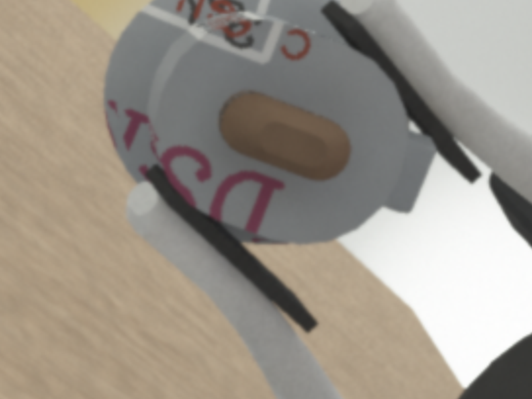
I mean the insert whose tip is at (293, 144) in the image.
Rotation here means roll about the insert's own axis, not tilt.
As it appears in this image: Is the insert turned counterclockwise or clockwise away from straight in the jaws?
Counterclockwise
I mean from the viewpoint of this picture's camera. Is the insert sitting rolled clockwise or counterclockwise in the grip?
Counterclockwise
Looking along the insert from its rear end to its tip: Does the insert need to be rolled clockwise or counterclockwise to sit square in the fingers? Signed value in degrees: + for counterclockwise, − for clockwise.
26
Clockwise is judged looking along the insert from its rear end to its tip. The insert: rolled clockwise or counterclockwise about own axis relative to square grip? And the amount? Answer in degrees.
Clockwise, 26°
